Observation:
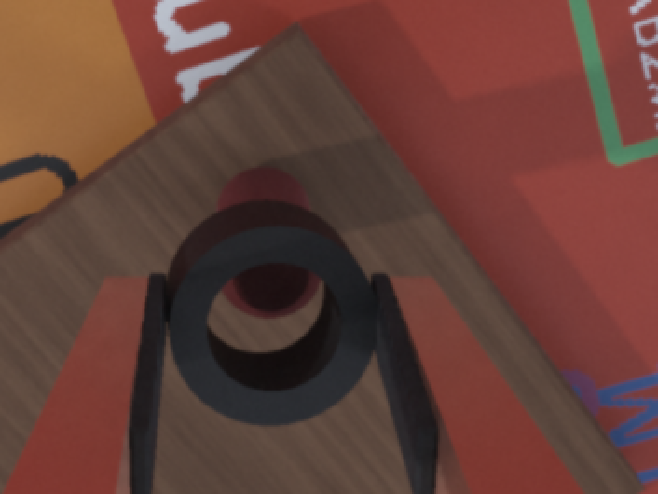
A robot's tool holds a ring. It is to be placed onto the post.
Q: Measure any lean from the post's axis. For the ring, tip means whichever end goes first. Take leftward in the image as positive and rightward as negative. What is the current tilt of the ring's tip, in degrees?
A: 5.3°
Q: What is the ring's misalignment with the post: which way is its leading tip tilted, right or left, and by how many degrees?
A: Left, 5.3 degrees
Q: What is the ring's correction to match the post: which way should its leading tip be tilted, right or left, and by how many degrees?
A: Right, 5.3 degrees
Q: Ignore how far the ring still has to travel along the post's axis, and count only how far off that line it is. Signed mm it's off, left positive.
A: 1 mm
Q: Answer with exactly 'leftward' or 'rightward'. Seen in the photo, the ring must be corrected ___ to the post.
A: rightward
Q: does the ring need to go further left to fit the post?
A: no
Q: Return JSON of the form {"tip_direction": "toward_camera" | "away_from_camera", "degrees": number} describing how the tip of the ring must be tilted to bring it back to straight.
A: {"tip_direction": "toward_camera", "degrees": 5.0}
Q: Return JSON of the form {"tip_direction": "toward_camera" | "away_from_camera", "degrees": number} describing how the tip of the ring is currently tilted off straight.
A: {"tip_direction": "away_from_camera", "degrees": 5.0}
